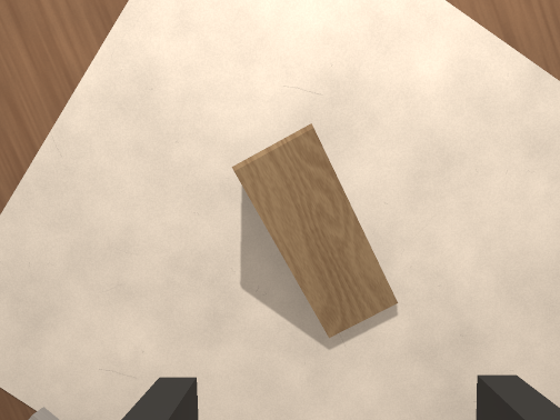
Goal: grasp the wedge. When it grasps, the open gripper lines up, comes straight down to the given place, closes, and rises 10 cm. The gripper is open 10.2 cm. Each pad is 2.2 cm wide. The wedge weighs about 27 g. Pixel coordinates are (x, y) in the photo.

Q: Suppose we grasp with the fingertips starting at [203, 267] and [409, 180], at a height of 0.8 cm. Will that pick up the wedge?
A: Yes
